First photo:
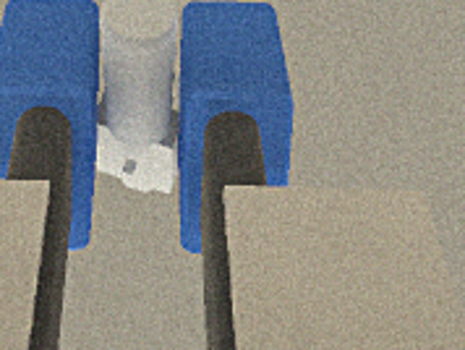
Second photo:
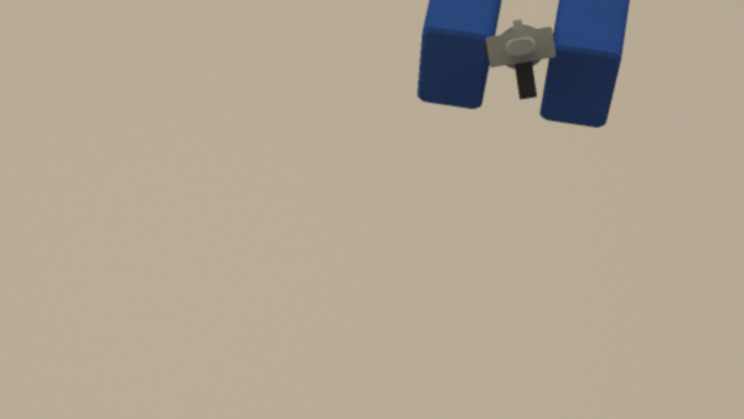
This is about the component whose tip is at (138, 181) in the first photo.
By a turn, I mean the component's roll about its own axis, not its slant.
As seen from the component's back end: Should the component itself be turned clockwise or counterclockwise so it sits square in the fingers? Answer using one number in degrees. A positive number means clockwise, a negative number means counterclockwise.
-18
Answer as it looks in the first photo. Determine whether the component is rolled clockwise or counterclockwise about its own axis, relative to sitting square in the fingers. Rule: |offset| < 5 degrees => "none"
Clockwise
